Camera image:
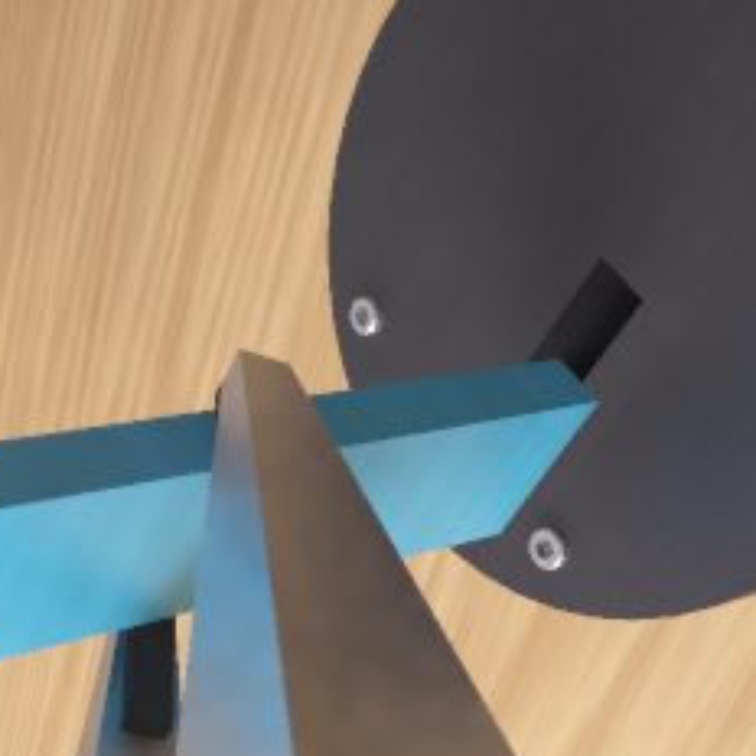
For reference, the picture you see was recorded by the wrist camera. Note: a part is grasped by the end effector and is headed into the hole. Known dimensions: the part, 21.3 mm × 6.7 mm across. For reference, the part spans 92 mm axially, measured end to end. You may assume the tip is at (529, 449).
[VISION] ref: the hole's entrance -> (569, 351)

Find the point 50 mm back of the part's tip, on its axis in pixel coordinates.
(162, 523)
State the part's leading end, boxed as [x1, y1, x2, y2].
[466, 358, 599, 533]
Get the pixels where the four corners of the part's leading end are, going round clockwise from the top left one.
(560, 358), (599, 401), (500, 533), (466, 492)
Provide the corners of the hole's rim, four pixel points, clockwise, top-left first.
(601, 256), (643, 300), (538, 440), (502, 396)
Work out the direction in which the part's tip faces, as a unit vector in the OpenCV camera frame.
[0.80, -0.16, 0.58]
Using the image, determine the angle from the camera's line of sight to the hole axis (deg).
39°
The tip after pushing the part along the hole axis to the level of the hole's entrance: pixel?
(597, 438)
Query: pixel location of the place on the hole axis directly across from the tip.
(500, 358)
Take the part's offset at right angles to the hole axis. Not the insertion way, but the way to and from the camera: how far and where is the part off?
3 mm too close to the camera
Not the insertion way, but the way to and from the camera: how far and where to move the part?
3 mm farther from the camera
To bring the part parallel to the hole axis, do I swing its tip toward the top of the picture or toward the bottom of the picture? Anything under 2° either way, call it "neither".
neither
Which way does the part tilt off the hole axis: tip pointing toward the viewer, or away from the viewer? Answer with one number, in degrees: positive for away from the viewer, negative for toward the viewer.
0
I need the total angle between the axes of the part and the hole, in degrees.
1°
